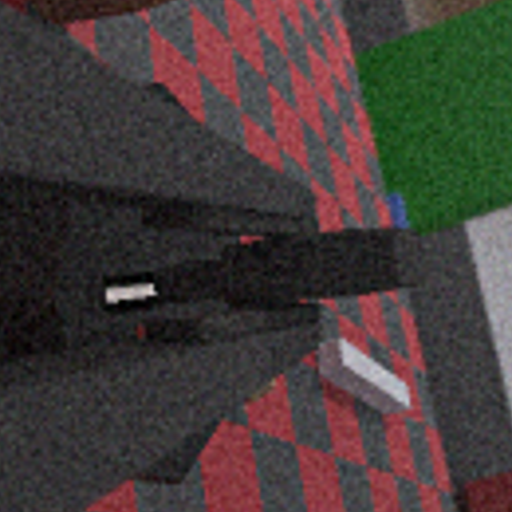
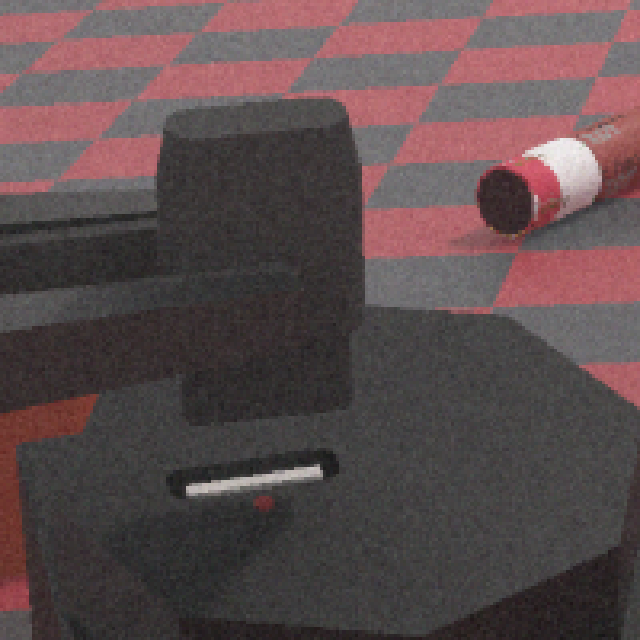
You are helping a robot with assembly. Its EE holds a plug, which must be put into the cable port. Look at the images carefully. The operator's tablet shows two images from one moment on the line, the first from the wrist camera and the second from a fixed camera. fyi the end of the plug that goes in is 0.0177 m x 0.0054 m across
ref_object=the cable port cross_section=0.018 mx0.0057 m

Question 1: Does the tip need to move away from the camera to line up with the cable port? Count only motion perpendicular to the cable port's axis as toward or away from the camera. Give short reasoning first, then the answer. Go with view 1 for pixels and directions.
View 1: tip at [186, 283], cable port at [136, 292]
View 2: tip at [267, 406], cable port at [253, 473]
Let g be the gap along the axis, d the offset away from view 1's camera, and s the offset downward in view 1
s ≈ -1.1 mm
In view 1 it looks 7.3 mm out along the axis: 0.87 g + 0.49 d = 7.3
In view 2 it looks 1.8 mm across the axis (right is positive): 0.99 d + 0.11 s = 1.8
Solving: g = 7.3 mm, d = 1.9 mm
So: No

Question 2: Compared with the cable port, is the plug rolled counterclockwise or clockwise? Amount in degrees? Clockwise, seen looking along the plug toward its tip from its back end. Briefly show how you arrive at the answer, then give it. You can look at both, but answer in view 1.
Across its tip, its midline runs from [184, 264] to [188, 302]
Matched to the cable port, that would run from [184, 264] to [189, 302]
So it's rolled about 2° clockwise
So: Clockwise, 2 degrees

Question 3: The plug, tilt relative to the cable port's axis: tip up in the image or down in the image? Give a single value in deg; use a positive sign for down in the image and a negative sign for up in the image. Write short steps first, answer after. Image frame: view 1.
Tip at [186, 283]
30 mm back along its center line: [392, 259]
If it were straight, that would be at [392, 278]
The difference has a component of 19.6 px up in the image
At about 7.57 px/mm, that's 19.6 / 7.57 = 2.6 mm
Its back end leans asin(2.6 / 30) = 5° that way, so its tip points down in the image
So: 5

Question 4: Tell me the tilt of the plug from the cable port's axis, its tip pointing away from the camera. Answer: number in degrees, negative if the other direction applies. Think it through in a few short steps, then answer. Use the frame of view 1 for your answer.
If it were straight, the plug would be seen about 64° from end-on
It's seen about 65° from end-on
Its back end leans 65 - 64 = 1° away from the camera, so its tip points towards the camera
So: -1

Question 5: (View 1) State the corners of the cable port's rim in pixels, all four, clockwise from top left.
[102, 276], [164, 270], [165, 307], [105, 317]

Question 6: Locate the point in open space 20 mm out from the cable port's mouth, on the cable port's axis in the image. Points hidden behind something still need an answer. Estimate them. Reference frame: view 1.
[265, 290]

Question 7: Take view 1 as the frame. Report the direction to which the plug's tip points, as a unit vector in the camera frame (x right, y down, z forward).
[-0.95, 0.11, 0.29]

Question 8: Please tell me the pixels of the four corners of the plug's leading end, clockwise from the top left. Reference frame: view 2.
[178, 403], [347, 385], [356, 409], [185, 428]

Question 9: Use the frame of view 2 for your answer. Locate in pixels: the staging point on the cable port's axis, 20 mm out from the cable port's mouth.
[244, 309]

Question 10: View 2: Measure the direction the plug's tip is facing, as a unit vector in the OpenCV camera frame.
[0.02, 0.93, 0.38]

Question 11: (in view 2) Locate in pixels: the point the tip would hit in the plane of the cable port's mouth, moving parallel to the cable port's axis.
[270, 465]

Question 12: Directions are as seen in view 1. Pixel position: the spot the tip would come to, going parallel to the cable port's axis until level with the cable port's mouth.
[142, 284]
